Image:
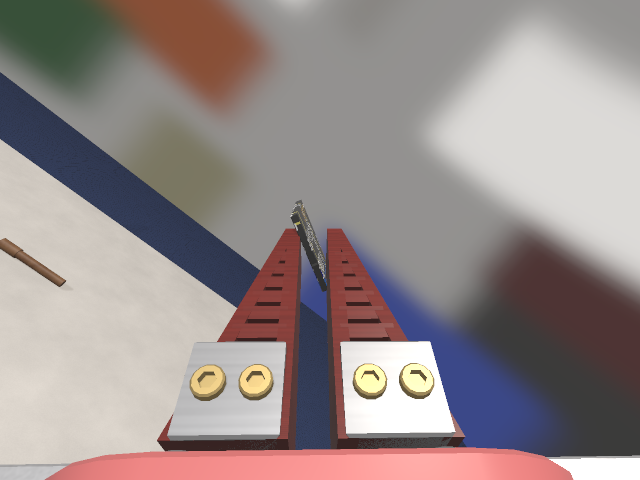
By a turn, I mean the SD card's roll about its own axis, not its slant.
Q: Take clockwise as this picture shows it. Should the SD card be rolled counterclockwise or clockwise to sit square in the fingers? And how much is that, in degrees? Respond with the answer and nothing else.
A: clockwise, 22 degrees
